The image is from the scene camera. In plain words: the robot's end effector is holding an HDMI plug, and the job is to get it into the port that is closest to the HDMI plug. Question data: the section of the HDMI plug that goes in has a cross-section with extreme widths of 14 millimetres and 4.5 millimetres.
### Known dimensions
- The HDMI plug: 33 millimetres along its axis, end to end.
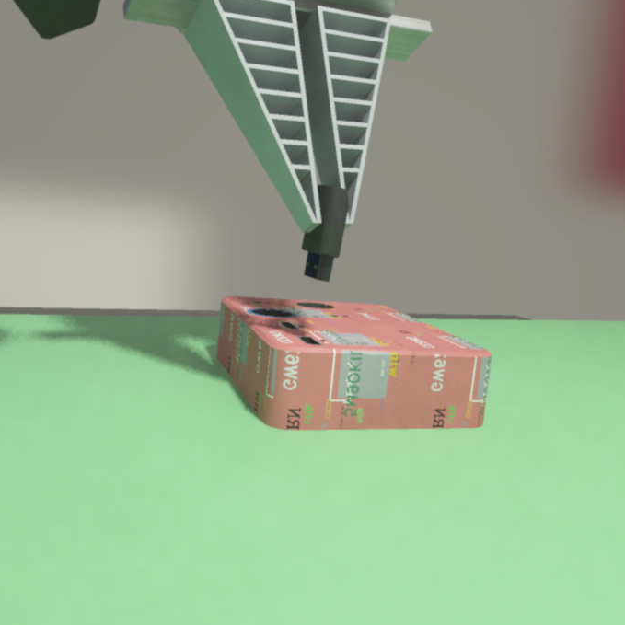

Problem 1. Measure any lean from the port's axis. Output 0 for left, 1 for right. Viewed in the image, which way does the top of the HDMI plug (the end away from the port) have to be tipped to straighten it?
0
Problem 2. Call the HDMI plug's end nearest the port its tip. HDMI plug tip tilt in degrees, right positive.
-5
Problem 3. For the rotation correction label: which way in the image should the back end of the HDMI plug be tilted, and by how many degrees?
Left, 5°
